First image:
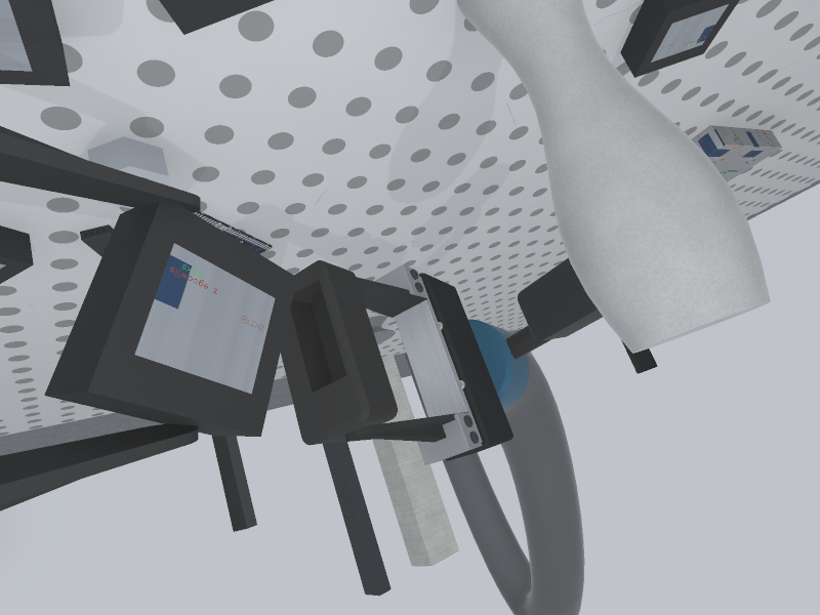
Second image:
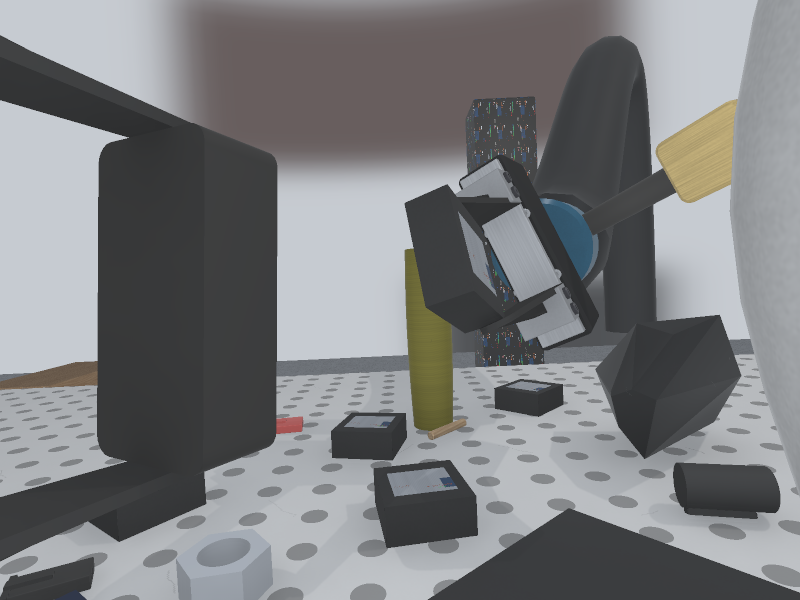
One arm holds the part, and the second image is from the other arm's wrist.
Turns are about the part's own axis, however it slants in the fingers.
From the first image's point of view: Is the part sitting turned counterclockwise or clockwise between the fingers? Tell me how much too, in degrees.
counterclockwise, 8°

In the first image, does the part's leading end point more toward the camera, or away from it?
away

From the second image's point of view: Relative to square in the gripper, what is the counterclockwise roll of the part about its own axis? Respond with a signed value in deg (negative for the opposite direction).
-8

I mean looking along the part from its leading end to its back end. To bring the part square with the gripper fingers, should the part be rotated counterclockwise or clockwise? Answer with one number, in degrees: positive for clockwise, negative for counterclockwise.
-8
